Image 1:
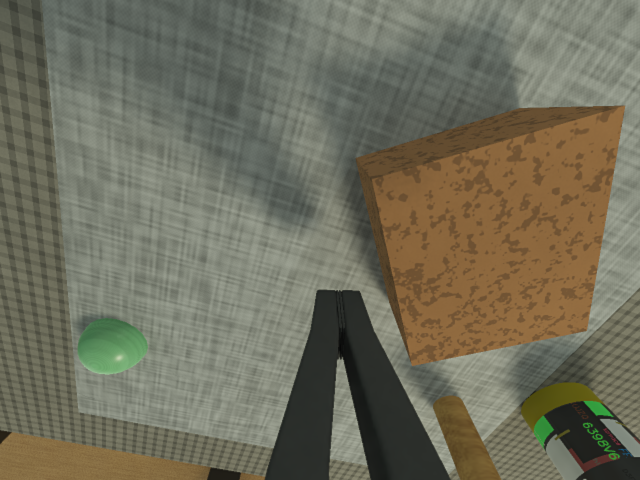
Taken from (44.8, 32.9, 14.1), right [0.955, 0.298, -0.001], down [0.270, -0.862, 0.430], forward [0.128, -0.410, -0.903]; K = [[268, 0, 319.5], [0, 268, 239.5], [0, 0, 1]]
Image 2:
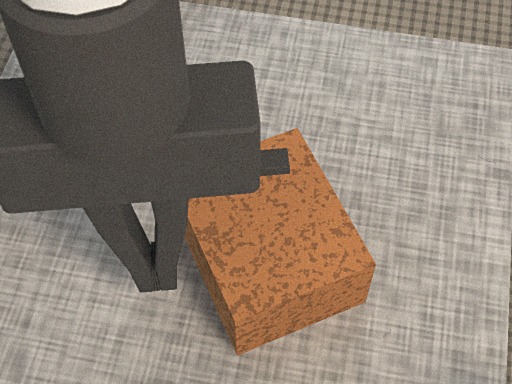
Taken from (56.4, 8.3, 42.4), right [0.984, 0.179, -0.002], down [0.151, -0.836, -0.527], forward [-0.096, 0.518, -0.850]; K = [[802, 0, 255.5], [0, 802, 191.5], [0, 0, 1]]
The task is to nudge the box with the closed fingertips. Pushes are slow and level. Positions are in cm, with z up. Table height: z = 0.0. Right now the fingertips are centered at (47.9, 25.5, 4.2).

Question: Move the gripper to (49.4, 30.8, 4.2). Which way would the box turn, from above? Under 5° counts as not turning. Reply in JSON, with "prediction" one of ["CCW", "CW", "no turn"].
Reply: {"prediction": "CW"}
